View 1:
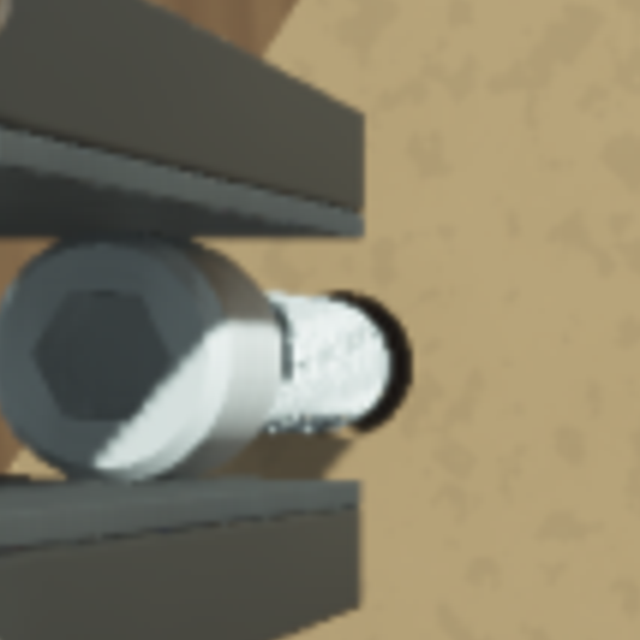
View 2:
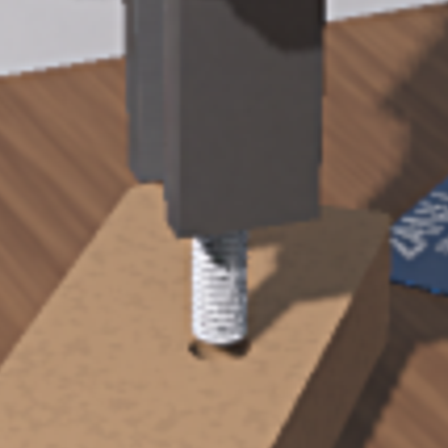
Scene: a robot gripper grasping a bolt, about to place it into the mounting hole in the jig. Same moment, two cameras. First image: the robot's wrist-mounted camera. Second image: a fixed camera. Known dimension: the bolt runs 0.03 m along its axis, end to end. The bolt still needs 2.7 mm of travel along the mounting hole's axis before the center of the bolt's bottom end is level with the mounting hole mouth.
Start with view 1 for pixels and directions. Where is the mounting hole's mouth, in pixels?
(341, 364)

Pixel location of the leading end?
(326, 365)

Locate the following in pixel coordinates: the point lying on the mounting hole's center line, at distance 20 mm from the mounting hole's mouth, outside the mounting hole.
(209, 358)

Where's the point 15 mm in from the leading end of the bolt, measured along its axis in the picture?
(226, 361)

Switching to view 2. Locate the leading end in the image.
(219, 330)

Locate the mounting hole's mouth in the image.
(220, 347)

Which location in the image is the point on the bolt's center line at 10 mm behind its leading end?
(220, 268)

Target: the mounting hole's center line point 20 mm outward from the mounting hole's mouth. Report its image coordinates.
(221, 222)

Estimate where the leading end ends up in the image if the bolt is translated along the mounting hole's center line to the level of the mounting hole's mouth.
(219, 347)

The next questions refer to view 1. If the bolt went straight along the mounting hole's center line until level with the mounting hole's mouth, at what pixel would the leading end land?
(342, 366)
